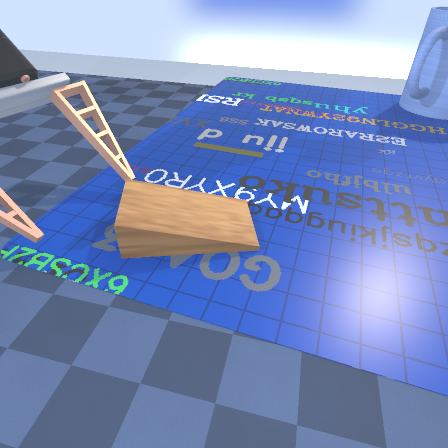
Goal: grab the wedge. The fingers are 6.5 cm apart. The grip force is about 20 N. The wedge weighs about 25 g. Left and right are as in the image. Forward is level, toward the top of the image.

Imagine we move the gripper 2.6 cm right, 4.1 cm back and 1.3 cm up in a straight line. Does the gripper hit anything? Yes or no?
Yes
